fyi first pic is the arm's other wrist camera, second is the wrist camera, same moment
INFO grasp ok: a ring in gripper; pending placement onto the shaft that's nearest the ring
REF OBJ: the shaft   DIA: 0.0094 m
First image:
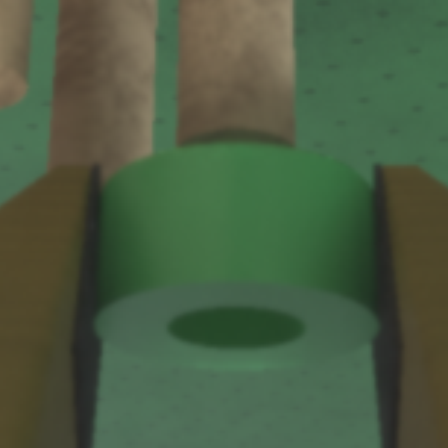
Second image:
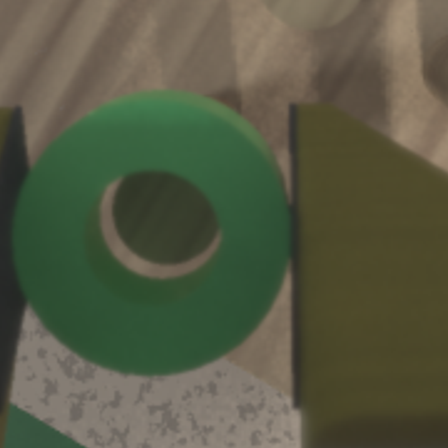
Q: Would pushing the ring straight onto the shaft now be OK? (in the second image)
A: Yes. It's lined up and straight, so push it straight on.
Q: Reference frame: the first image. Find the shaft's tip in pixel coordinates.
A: [235, 153]
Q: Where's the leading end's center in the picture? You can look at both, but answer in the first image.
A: [237, 195]
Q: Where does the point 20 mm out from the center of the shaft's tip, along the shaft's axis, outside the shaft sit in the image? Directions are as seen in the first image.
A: [235, 420]
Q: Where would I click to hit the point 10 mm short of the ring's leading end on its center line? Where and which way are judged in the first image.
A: [236, 326]
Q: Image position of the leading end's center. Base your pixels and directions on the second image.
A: [163, 216]
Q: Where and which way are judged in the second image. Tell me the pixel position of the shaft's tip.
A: [167, 209]
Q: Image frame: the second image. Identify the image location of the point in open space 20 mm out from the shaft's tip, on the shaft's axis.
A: [144, 256]
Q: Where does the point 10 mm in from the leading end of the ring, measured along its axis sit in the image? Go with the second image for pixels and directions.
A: [152, 237]
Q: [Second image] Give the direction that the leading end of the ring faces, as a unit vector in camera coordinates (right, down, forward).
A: [-0.03, -0.01, 1.00]
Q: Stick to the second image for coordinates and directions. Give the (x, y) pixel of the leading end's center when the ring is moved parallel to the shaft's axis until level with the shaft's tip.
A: [166, 209]
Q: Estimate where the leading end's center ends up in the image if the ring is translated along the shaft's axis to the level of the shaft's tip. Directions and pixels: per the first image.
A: [237, 153]
